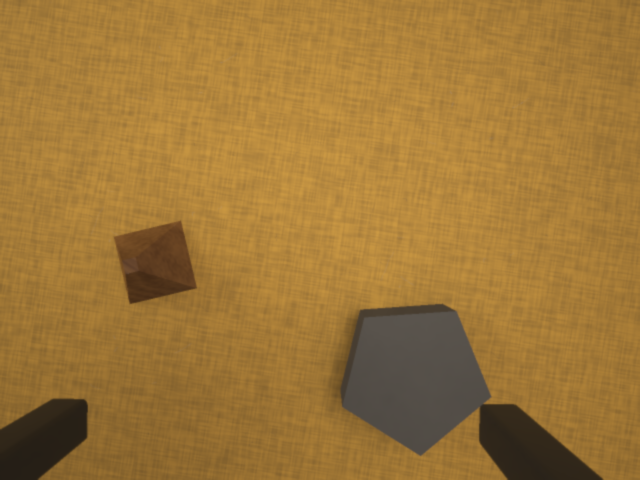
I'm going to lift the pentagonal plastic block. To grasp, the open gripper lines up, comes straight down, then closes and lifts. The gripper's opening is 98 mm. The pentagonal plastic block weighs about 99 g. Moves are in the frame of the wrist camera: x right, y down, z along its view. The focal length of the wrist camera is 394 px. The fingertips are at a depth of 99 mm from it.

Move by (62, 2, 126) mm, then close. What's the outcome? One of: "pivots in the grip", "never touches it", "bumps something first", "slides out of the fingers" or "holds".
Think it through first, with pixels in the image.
Open fingertips: (325, 322) and (497, 324)
Their height above the table: 15 mm
Way in: clear.
The fingers overlap it by 10 mm from their tips.
Width at the pads: 57 mm
Once gripped, the pads press on it about 20° from head-on.
Weight: about 99 g
Center of mass: (409, 370), 27 mm horizontally from the middle of where it's gripped
The pads can hold that.
Answer: holds

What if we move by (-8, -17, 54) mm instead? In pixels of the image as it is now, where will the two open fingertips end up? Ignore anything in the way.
(149, 312) and (401, 315)

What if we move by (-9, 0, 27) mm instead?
(109, 380) and (415, 384)
